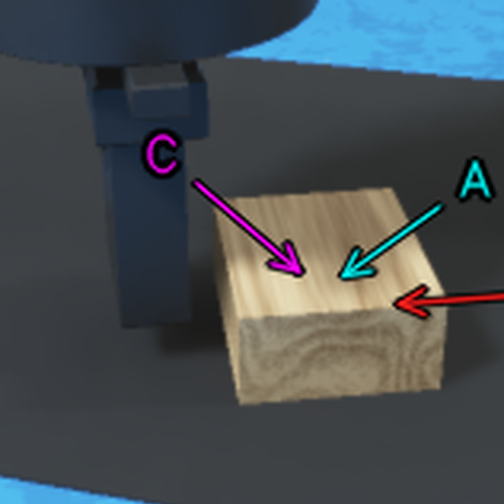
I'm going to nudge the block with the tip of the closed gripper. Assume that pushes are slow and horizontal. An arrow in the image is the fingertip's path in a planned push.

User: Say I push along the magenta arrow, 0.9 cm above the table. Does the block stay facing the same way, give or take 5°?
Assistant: Yes
